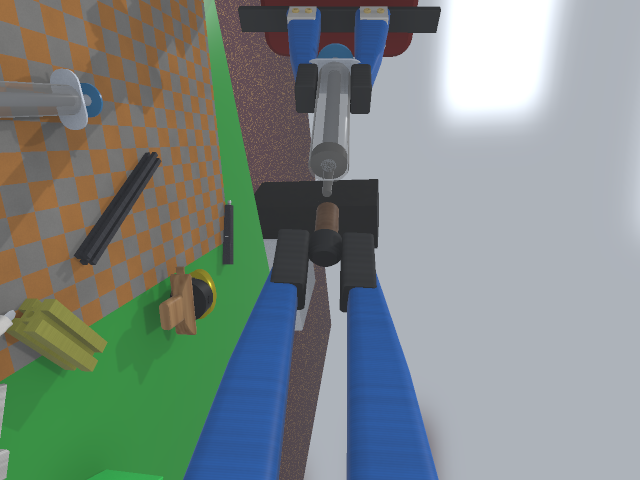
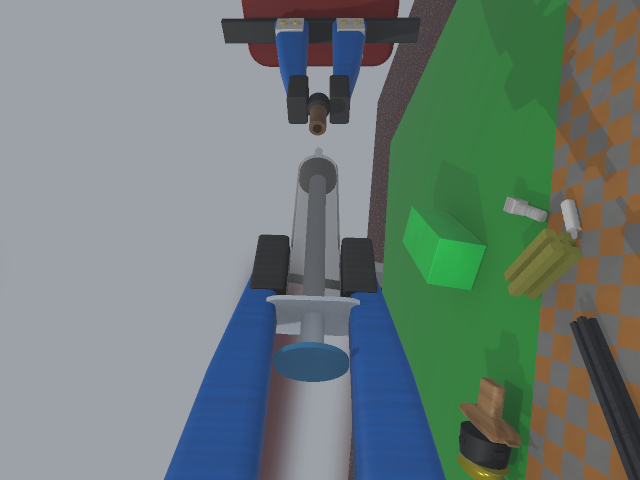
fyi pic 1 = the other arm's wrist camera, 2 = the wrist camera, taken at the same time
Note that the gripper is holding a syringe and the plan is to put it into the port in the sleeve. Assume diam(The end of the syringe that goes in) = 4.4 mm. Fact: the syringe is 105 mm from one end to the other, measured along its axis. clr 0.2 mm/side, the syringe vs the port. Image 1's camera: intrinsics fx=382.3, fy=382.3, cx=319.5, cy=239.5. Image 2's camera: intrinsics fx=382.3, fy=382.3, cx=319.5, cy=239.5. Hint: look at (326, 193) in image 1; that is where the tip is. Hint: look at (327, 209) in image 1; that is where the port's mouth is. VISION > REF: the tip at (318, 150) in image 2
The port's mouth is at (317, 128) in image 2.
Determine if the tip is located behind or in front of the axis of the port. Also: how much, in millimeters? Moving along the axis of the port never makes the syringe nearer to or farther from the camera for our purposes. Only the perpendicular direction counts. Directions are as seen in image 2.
behind, 3.0 mm
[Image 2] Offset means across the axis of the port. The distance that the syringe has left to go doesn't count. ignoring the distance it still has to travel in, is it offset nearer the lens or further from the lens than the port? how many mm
further from the lens, 3.0 mm
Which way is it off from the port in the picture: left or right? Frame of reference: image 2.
Right
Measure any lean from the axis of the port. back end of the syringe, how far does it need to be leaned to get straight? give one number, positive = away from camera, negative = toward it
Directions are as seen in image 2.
+5°
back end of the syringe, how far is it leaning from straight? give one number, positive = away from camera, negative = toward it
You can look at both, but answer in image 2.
-5°
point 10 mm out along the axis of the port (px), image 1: (329, 192)
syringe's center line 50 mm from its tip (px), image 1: (331, 119)
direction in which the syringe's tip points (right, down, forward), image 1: [-0.06, 0.79, -0.61]
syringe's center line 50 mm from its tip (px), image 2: (316, 225)
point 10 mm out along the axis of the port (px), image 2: (317, 141)
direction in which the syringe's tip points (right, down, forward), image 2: [0.02, -0.72, 0.69]
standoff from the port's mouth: 12.7 mm
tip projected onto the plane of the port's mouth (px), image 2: (319, 134)
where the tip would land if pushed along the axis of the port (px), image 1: (325, 215)
